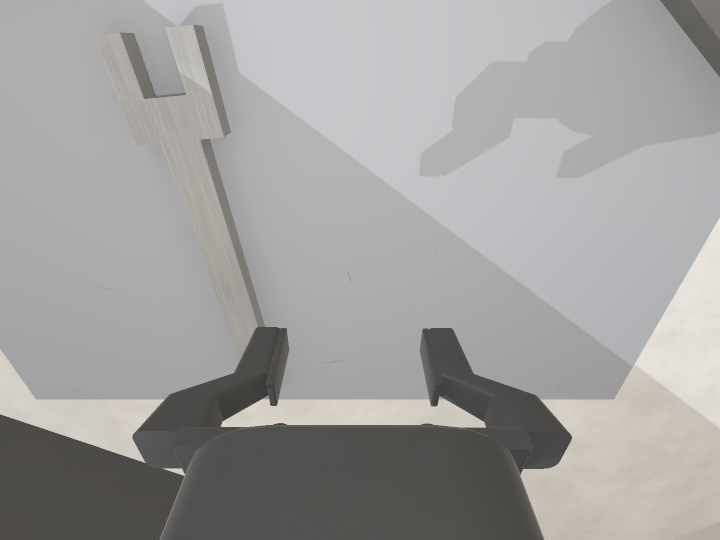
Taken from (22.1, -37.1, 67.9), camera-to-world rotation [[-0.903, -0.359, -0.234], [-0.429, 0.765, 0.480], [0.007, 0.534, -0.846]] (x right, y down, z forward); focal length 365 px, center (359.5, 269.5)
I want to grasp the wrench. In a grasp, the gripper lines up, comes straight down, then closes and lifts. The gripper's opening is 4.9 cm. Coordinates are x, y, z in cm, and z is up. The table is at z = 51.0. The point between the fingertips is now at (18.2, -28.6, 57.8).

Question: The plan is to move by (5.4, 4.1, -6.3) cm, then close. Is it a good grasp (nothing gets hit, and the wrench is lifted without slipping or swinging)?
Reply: Yes.
